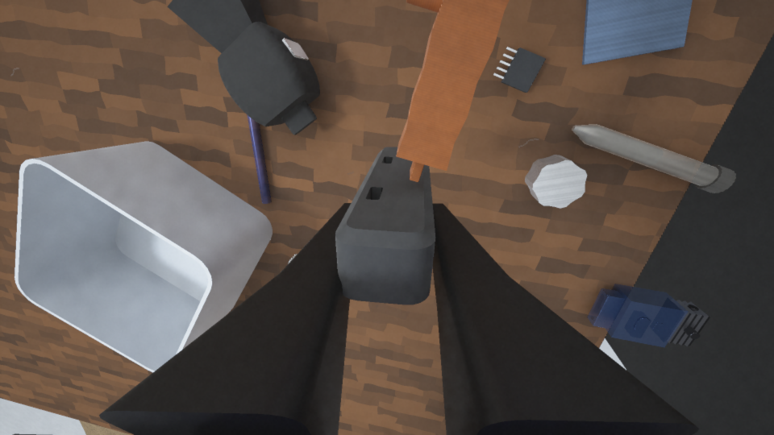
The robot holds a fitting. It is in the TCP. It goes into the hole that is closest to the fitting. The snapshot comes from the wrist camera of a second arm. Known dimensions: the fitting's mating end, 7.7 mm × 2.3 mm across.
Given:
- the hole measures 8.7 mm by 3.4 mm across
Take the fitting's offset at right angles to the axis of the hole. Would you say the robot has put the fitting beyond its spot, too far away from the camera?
Yes
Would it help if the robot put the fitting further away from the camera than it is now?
No
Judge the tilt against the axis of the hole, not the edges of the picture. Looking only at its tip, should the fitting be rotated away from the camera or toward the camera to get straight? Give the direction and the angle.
Toward the camera, 2°
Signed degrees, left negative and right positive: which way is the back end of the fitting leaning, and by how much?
+14°
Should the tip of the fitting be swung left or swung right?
It should be swung right.
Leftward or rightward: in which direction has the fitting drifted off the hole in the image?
Rightward
